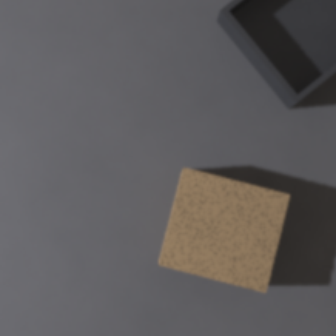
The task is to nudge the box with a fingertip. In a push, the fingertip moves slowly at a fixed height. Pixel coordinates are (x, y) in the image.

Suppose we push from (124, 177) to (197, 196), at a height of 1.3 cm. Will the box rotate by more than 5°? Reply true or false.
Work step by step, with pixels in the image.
In the image, it goes mostly right.
The center of mass is at (222, 228).
The push's line passes above the center of mass.
Pushing right, above the center of mass, turns it clockwise.
Answer: true
